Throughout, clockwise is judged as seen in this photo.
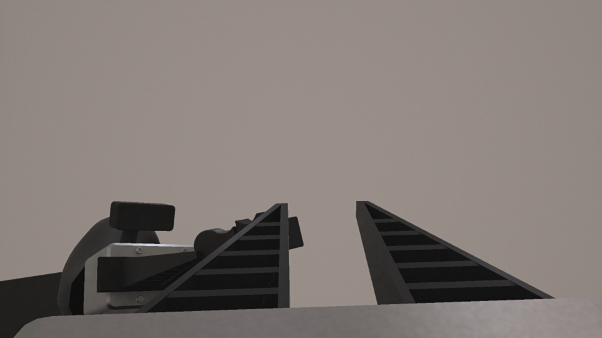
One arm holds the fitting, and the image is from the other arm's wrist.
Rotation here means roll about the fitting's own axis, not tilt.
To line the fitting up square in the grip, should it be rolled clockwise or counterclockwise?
clockwise
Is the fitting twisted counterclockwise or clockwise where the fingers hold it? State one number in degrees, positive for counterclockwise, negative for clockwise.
11.9
